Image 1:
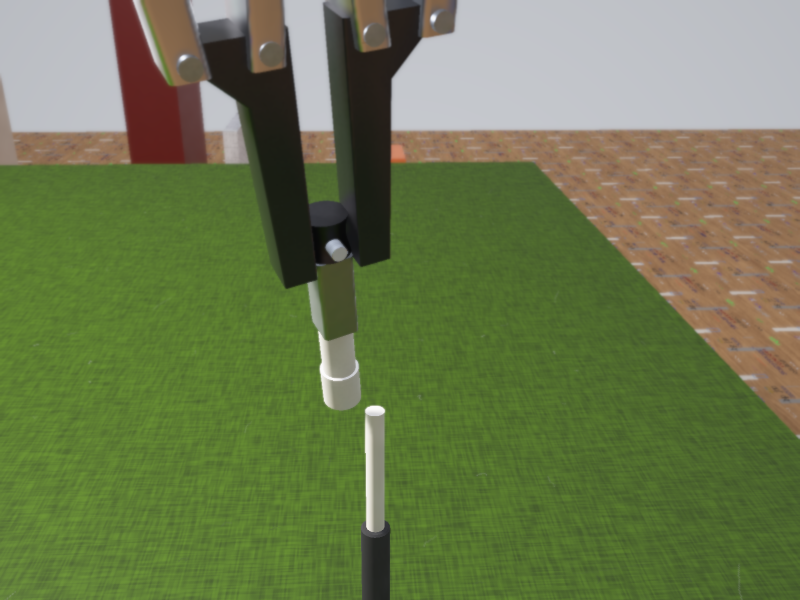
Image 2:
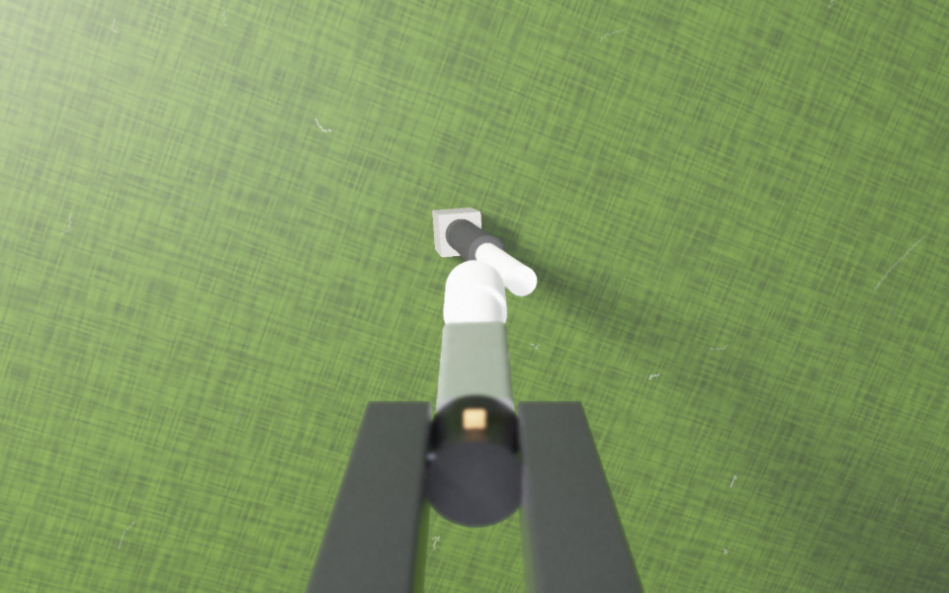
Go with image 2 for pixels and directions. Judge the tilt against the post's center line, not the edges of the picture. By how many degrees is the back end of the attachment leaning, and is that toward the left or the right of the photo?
8°, toward the left.
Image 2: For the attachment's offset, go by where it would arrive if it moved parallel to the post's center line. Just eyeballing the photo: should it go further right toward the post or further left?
It should go further right.
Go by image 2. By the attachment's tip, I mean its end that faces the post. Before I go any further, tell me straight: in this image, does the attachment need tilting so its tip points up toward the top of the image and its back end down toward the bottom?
No
